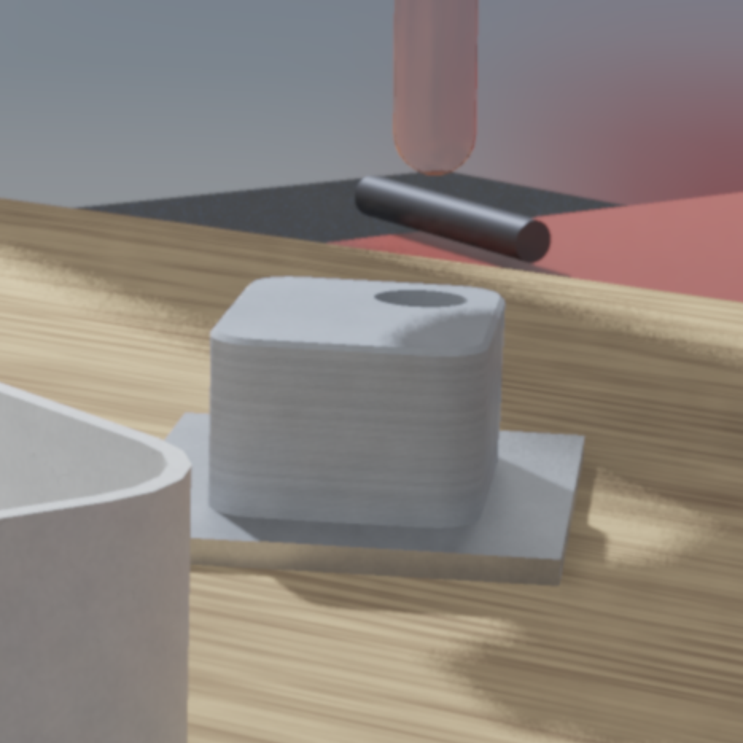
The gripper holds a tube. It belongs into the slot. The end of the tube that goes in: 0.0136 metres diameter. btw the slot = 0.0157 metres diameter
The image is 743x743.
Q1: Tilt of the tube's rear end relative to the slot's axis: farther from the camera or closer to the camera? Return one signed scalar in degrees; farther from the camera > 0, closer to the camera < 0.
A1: 1
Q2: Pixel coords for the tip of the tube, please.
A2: x=434, y=174
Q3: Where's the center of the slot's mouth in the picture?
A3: x=420, y=298
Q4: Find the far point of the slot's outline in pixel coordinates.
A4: x=421, y=289
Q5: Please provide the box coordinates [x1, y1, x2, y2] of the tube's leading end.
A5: [426, 173, 442, 175]
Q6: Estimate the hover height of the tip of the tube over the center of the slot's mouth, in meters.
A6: 0.0210 m
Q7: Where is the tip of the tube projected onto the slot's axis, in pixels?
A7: x=425, y=172
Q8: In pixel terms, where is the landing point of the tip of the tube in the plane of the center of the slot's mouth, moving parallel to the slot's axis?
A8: x=429, y=300
